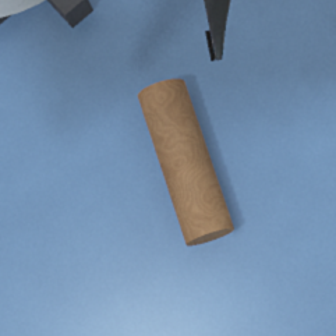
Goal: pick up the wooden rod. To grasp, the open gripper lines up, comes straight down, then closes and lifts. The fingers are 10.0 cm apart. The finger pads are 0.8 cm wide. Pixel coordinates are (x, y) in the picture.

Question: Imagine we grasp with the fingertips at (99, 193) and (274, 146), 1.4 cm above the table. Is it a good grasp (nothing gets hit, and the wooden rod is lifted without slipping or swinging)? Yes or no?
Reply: Yes
